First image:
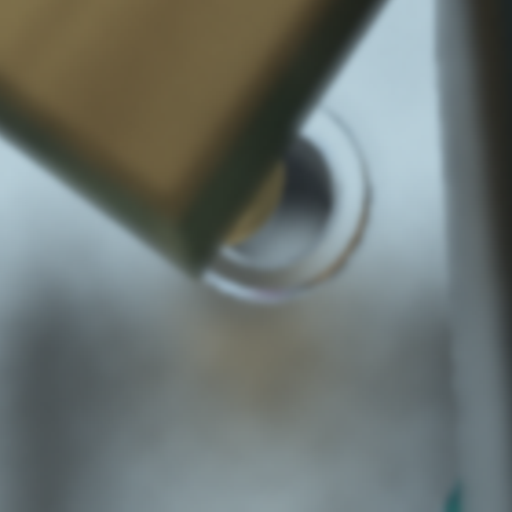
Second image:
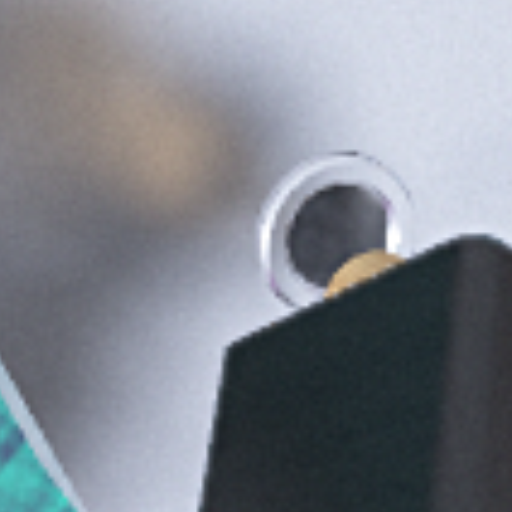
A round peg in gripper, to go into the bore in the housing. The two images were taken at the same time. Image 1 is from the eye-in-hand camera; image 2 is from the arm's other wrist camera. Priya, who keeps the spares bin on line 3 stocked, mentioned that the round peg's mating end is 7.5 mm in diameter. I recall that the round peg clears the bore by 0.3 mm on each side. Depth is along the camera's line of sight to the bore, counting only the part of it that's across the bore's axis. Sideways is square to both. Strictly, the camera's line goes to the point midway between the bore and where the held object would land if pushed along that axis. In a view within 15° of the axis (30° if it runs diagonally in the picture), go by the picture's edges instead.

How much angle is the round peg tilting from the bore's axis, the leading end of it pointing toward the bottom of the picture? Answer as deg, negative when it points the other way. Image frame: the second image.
0.0

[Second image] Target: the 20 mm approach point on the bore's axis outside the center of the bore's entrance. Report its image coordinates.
(469,335)

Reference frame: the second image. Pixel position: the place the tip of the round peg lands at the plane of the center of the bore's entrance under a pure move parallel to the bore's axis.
(304,248)

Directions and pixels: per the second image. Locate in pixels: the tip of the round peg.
(368,299)

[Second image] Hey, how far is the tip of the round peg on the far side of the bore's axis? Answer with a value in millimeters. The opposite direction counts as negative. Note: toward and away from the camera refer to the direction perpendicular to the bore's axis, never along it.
-2.1

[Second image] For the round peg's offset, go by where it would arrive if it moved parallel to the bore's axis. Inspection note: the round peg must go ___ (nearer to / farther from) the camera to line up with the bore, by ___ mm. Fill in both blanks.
Farther from, 2.1 mm

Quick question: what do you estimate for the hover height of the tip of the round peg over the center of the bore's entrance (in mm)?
10.9 mm

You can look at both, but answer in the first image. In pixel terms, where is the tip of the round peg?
(217,180)

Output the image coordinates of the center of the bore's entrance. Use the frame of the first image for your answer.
(269,190)

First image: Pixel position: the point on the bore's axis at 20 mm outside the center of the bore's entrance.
(252,103)

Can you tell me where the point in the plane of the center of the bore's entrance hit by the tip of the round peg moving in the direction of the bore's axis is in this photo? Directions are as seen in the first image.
(229,222)

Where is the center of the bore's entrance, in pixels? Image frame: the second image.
(342,239)

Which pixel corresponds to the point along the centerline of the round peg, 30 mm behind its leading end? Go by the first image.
(171,16)

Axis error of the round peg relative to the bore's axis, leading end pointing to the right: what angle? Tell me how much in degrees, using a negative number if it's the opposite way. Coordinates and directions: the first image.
0.0
